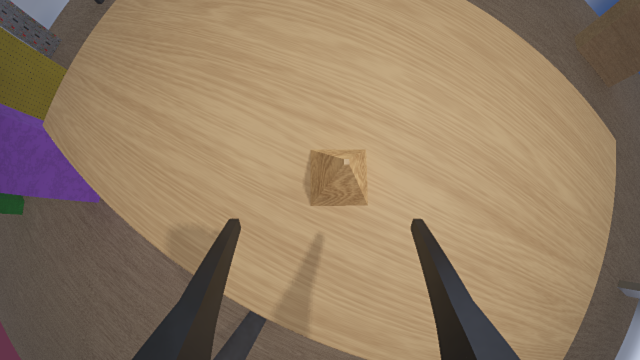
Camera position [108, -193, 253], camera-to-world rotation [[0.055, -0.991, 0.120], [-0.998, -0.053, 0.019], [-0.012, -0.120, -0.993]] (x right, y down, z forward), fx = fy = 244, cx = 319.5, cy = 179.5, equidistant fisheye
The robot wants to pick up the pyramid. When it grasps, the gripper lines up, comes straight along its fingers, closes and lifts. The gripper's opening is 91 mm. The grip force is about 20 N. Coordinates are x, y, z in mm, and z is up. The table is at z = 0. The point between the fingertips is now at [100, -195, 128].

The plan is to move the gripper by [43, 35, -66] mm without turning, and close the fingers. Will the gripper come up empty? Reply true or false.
true

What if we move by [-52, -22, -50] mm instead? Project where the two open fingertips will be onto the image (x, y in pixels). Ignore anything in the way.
[289, 290] and [409, 287]

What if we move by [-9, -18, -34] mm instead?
[282, 236] and [417, 234]

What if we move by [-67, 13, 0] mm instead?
[219, 330] and [377, 338]

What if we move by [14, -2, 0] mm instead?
[245, 196] and [415, 196]

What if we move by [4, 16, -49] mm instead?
[242, 211] and [367, 212]

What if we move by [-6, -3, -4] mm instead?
[246, 234] and [413, 234]

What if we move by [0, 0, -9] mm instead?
[245, 222] and [405, 222]
